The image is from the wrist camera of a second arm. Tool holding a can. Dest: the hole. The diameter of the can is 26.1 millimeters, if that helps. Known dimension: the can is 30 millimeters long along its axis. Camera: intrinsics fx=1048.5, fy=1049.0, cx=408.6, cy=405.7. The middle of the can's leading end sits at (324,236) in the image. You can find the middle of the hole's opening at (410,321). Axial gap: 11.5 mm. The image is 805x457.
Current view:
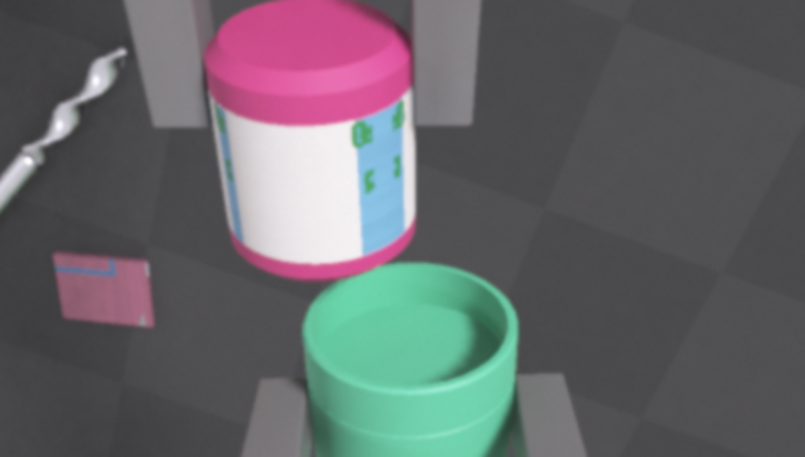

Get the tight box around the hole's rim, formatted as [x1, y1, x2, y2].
[312, 266, 508, 385]
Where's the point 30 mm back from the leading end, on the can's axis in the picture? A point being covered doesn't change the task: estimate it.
(307,32)
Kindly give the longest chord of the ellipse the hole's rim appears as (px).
196 px
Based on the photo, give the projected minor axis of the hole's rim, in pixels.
118 px
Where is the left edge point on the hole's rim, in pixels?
(312,326)
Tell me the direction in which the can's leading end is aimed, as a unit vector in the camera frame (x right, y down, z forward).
[0.01, 0.74, 0.68]
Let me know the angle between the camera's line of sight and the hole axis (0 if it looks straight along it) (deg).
53 degrees
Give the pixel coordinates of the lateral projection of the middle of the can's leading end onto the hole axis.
(408,255)
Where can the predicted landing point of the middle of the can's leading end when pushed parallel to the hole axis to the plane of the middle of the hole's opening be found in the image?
(329,301)
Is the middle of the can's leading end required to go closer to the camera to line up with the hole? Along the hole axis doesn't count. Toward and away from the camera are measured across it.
Yes
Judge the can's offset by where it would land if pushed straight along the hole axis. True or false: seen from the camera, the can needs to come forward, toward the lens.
True
